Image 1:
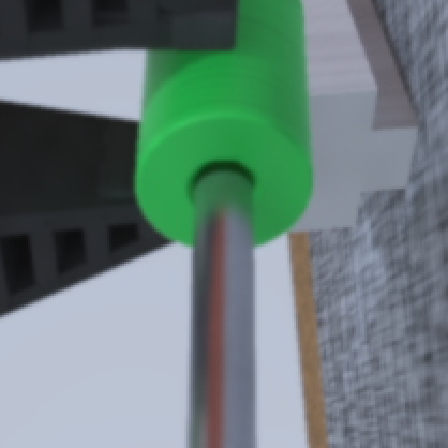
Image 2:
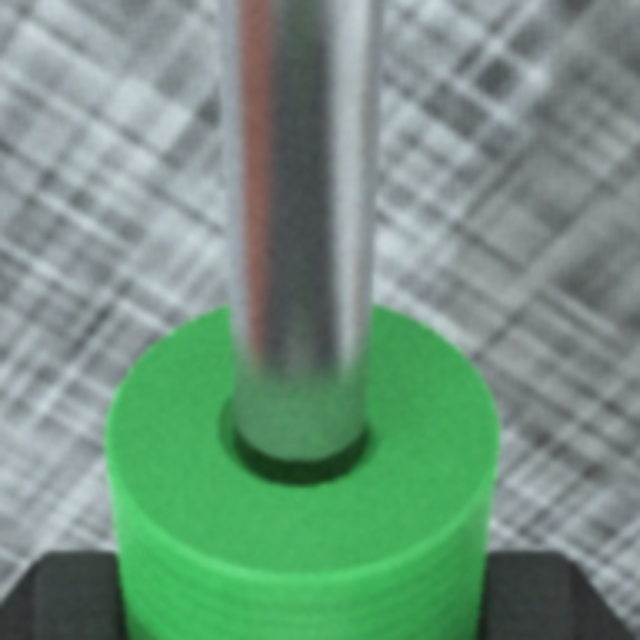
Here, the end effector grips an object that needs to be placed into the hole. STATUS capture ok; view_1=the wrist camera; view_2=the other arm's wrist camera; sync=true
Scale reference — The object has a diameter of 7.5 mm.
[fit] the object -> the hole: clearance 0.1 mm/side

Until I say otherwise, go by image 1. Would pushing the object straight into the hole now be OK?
Yes. It's lined up and straight, so slide it straight in.
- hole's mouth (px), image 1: (223, 188)
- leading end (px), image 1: (223, 195)
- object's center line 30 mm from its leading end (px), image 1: (222, 375)
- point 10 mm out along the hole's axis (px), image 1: (223, 243)
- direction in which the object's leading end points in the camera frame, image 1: [0.05, -0.81, 0.58]
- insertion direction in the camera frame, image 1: [0.05, -0.81, 0.58]
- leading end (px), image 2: (301, 410)
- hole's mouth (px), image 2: (301, 425)
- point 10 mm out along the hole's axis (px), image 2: (301, 293)
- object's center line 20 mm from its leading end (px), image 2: (301, 115)
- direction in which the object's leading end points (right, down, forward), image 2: [0.05, 0.58, 0.82]
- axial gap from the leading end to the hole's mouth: 1.2 mm
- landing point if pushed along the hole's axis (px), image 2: (301, 425)
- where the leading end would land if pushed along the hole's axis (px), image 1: (223, 188)
